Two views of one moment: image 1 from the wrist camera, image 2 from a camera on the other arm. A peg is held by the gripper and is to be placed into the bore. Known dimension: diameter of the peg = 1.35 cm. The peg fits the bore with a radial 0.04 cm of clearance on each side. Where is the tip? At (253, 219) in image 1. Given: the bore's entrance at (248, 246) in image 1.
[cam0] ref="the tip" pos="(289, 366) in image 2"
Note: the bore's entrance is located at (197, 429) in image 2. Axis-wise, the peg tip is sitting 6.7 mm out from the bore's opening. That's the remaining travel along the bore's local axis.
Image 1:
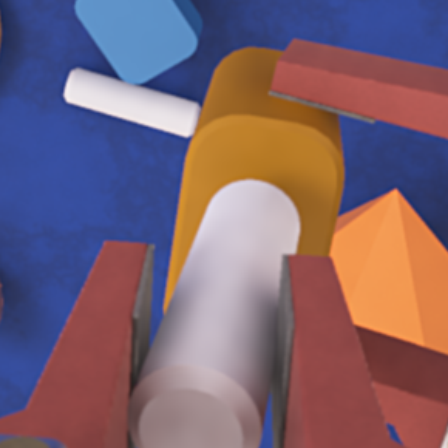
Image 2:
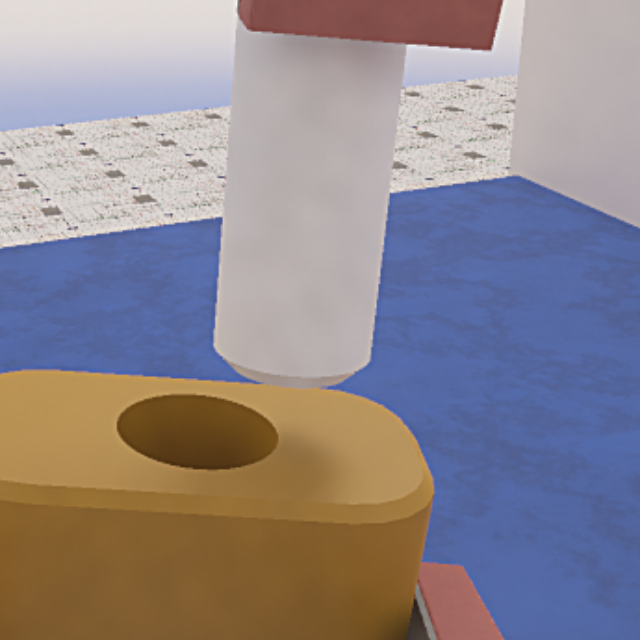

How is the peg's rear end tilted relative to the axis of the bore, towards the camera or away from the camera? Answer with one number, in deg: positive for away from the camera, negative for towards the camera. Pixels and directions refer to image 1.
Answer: 1

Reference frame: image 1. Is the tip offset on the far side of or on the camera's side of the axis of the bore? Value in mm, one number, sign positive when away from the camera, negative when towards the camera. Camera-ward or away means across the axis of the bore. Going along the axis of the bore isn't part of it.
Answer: -7.4
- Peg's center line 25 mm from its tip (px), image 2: (317, 73)
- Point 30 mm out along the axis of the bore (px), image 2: (231, 90)
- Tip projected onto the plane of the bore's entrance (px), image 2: (280, 434)
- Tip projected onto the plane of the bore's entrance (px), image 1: (255, 201)

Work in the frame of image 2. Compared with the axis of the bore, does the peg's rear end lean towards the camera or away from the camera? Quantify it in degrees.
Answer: Away, 4 degrees

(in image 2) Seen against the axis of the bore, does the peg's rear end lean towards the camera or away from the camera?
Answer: Away

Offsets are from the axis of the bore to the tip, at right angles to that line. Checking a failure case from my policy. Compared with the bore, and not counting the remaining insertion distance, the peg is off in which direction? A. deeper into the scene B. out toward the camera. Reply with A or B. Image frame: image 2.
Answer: A

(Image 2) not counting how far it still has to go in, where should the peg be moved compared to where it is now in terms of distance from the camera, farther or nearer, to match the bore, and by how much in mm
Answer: nearer, 1.0 mm

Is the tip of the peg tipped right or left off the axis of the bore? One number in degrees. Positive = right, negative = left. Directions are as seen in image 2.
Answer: 2

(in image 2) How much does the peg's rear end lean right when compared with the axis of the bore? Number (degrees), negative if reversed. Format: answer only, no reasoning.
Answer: -2
